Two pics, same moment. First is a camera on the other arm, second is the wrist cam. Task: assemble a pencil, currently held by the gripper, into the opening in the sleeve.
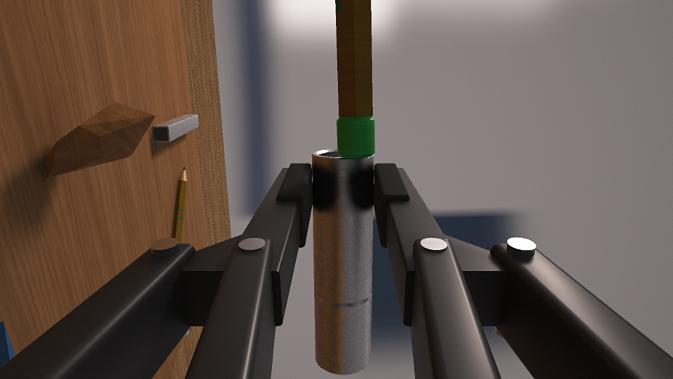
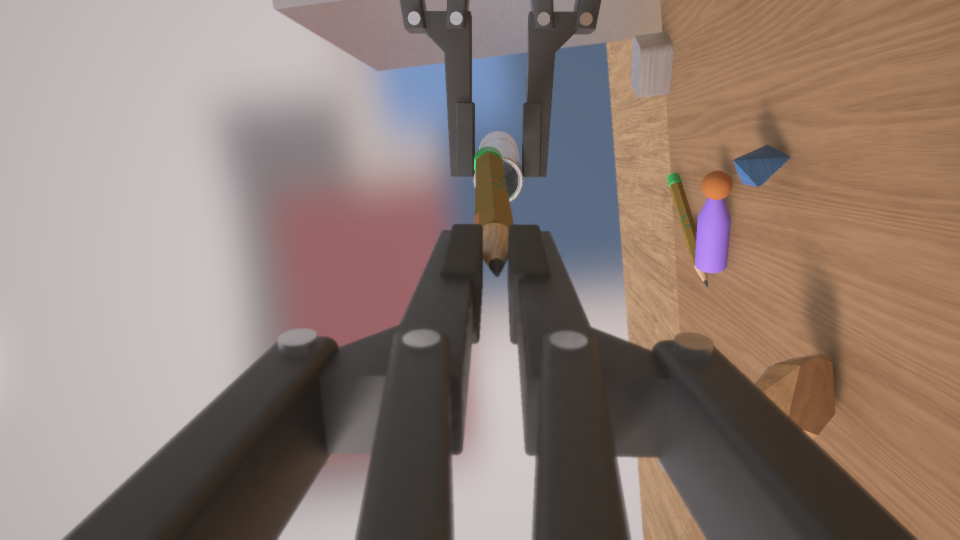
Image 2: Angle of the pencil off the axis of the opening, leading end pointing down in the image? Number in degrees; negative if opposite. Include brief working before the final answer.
Leading end at (488, 160)
50 mm back along its center line: (491, 194)
If it were straight, that would be at (485, 190)
The difference has a component of 3.8 px down in the image
At about 3.34 px/mm, that's 3.8 / 3.34 = 1.1 mm
Its tail end leans asin(1.1 / 50) = 1° that way, so its leading end points up in the image
Answer: -1
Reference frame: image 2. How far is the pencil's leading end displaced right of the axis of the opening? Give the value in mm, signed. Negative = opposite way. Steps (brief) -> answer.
Leading end at (488, 160), opening at (498, 181)
Gap along the axis ≈ 0.3 mm
Pushed straight in, it lands at (488, 159)
Its miss has a component of 10.1 px left
Scale that way ≈ 2.67 px/mm
Offset = 10.1 / 2.67 = 3.8 mm
Answer: -3.8
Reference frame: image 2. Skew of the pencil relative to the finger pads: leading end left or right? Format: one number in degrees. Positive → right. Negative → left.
-2
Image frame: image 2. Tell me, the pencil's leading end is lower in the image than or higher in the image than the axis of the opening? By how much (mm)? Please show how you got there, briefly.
Leading end at (488, 160), opening at (498, 181)
Gap along the axis ≈ 0.3 mm
Pushed straight in, it lands at (488, 159)
Its miss has a component of 21.1 px up in the image
Scale that way ≈ 2.65 px/mm
Offset = 21.1 / 2.65 = 8.0 mm
Answer: 8.0 mm higher
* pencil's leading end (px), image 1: (356, 156)
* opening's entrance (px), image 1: (343, 153)
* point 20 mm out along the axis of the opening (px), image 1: (343, 84)
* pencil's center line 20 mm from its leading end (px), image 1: (354, 83)
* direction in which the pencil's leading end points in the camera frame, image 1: [0.03, 0.98, 0.20]
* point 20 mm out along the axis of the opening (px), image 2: (498, 193)
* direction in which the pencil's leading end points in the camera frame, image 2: [-0.02, -0.37, 0.93]
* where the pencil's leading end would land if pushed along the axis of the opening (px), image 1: (356, 157)
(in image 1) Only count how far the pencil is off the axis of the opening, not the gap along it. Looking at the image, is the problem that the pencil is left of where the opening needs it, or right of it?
It's right of it.
